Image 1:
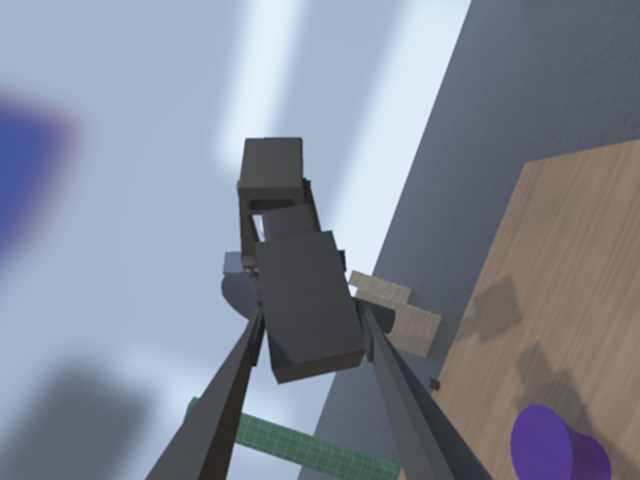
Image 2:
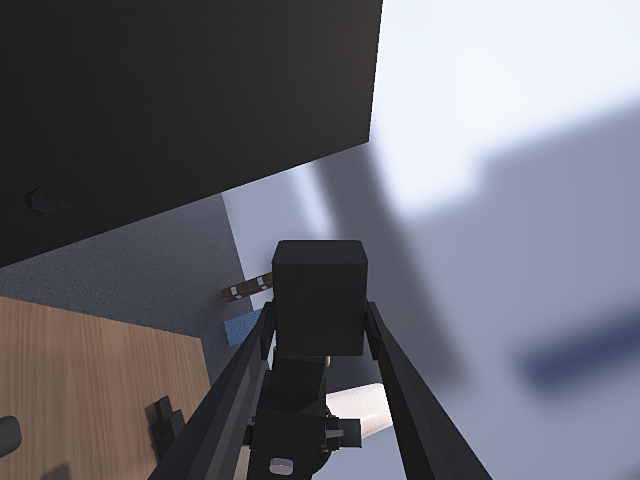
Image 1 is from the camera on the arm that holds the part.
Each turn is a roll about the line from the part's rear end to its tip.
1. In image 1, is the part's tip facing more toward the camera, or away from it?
away
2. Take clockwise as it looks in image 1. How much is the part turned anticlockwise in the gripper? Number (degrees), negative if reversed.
0
